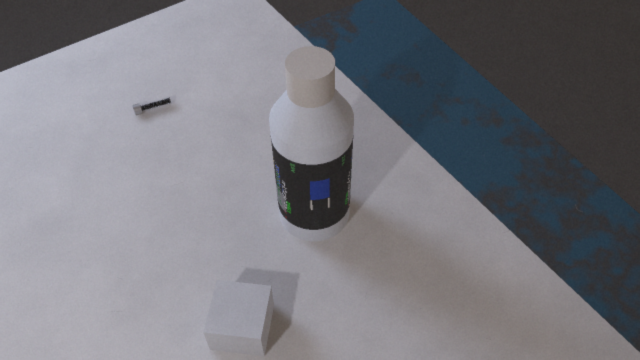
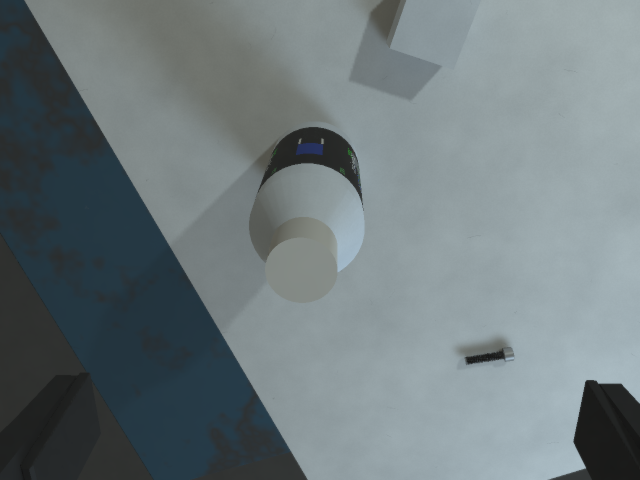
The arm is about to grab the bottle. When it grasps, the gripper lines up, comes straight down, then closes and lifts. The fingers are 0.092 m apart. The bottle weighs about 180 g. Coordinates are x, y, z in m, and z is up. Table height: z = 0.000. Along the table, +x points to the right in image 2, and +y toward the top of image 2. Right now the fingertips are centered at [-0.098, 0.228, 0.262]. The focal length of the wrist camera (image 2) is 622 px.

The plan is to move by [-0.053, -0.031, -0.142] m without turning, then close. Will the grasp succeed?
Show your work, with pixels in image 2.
Open fingertips: [103, 247] and [320, 249]
Their height above the table: 0.120 m
Way in: a finger hits the bottle at [320, 257].
Answer: No.
